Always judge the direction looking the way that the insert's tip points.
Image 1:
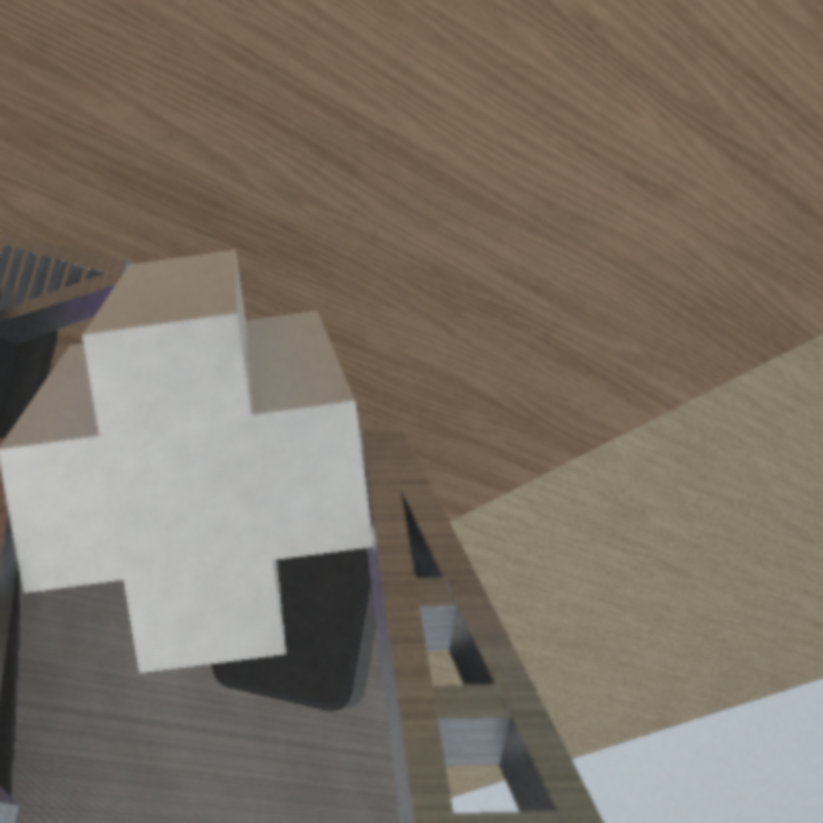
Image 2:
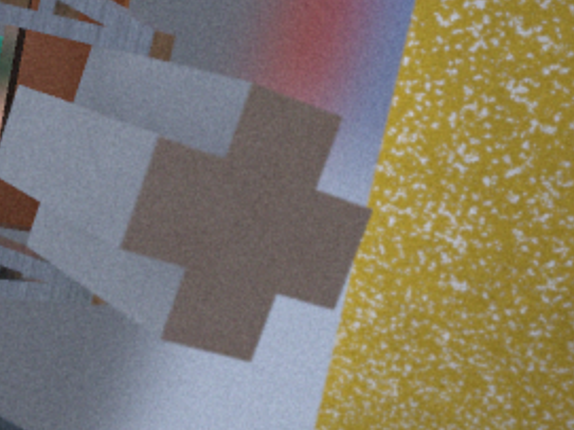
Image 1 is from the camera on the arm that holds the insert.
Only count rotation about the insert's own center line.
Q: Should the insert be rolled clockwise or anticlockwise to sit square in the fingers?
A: clockwise
